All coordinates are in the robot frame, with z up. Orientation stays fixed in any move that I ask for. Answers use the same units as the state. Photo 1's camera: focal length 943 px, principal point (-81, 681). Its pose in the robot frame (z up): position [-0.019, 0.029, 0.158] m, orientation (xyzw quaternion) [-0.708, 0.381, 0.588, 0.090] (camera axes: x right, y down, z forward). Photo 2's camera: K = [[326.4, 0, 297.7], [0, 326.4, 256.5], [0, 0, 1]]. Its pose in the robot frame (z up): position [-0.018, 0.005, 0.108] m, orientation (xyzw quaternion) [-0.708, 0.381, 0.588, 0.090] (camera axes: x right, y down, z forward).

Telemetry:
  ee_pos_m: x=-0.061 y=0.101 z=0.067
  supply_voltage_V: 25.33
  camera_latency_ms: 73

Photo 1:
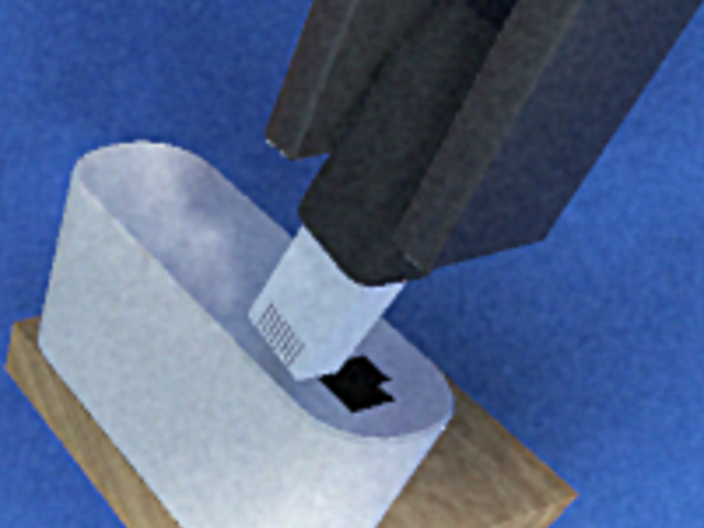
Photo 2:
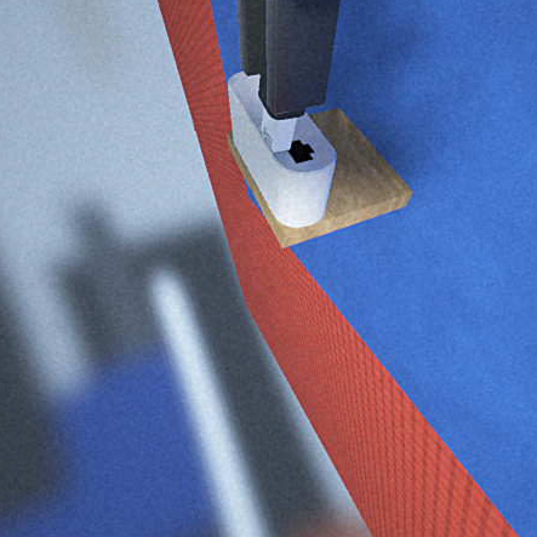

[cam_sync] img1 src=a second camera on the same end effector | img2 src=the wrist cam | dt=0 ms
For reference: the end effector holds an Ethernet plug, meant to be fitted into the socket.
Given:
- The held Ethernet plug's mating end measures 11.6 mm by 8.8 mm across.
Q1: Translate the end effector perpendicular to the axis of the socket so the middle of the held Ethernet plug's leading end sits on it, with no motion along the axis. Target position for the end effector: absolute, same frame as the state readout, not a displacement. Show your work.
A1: Now at x=-0.061 y=0.101 z=0.067
Move by x=-0.001 y=-0.004 z=-0.008
x: -0.061 - 0.001 = -0.062
y: 0.101 - 0.004 = 0.097
z: 0.067 - 0.008 = 0.059
Answer: x=-0.062 y=0.097 z=0.059

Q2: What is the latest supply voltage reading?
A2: 25.33 V
